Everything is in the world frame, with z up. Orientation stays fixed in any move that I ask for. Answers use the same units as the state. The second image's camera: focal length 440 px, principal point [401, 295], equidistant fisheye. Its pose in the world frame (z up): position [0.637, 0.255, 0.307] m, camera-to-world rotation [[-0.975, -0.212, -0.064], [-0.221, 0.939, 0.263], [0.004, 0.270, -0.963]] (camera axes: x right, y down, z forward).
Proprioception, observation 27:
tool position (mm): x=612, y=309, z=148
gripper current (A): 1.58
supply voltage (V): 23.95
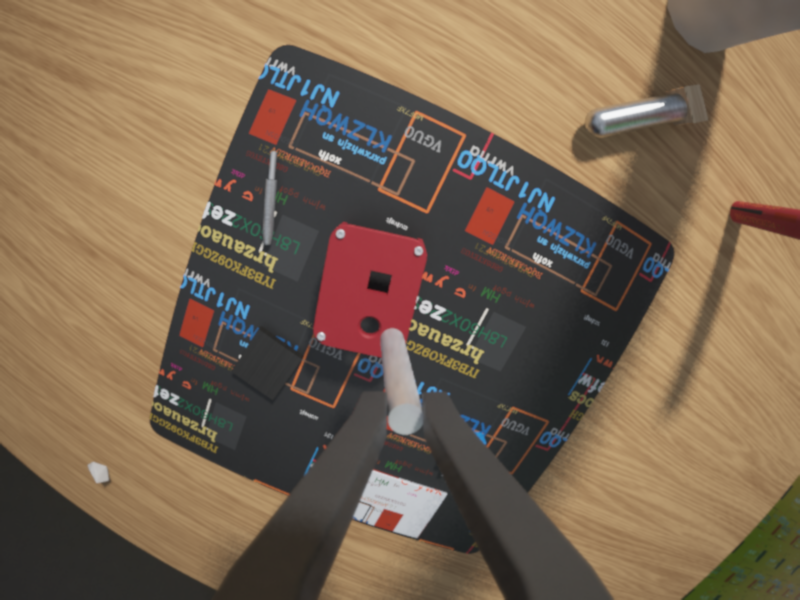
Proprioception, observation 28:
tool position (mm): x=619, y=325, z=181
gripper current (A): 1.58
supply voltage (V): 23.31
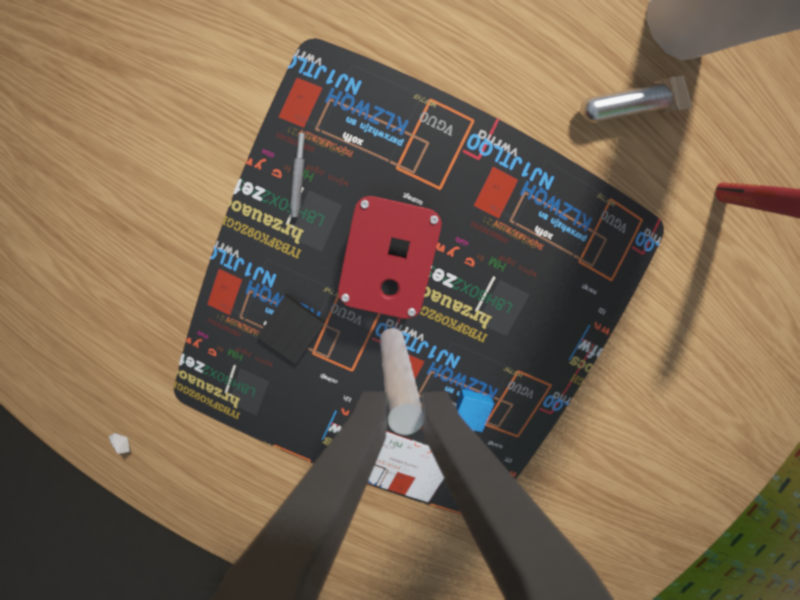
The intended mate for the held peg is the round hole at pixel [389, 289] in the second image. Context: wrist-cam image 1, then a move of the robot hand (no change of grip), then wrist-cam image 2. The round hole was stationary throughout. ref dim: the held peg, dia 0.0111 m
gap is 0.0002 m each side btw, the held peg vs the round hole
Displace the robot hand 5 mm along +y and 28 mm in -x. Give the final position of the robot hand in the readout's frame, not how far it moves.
x=591, y=330, z=181
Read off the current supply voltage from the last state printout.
23.31 V
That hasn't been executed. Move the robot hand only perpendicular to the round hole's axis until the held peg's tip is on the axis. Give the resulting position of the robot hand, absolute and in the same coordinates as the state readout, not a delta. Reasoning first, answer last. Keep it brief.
Now at x=619, y=325, z=181
Move by x=4, y=-3, z=0
x: 619 + 4 = 623
y: 325 - 3 = 322
z: 181 + 0 = 181
Final answer: x=623, y=322, z=181
